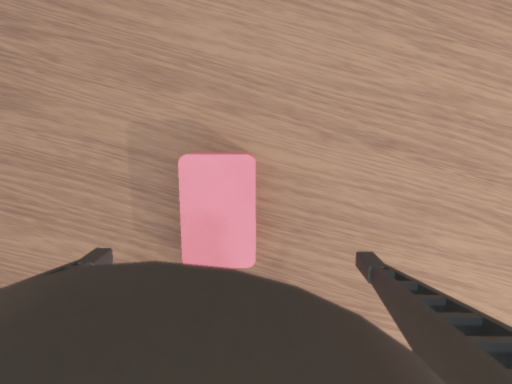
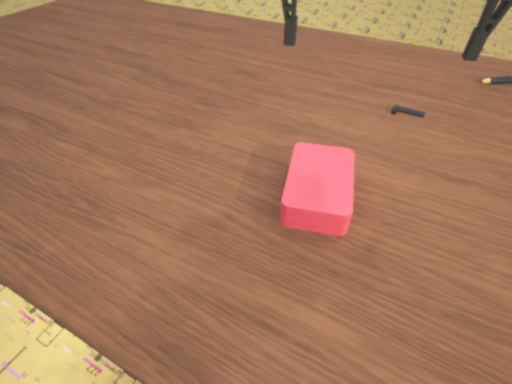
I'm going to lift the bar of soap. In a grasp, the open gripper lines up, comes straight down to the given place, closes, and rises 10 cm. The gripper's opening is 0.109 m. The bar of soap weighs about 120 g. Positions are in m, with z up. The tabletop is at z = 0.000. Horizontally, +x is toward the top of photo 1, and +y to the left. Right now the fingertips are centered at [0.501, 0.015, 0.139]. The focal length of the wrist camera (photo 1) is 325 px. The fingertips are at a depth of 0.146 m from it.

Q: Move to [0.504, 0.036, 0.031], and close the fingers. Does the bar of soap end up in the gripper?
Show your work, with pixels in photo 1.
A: Open fingertips: [147, 201] and [287, 203]
Their height above the table: 0.031 m
Way in: clear.
Between the pads: nothing. They close 0.004 m short of it.
Answer: No.

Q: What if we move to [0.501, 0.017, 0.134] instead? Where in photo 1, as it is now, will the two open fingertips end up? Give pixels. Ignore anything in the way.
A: [114, 251] and [347, 254]

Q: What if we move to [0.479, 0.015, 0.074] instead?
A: [158, 252] and [324, 254]

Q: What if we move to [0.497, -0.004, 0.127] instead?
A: [163, 254] and [387, 257]

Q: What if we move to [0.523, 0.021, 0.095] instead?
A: [134, 191] and [324, 193]

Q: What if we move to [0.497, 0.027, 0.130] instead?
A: [97, 256] and [324, 259]

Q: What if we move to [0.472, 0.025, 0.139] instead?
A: [95, 314] and [329, 317]

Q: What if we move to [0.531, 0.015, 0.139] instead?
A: [108, 191] and [358, 194]

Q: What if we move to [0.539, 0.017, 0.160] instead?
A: [74, 178] and [371, 182]
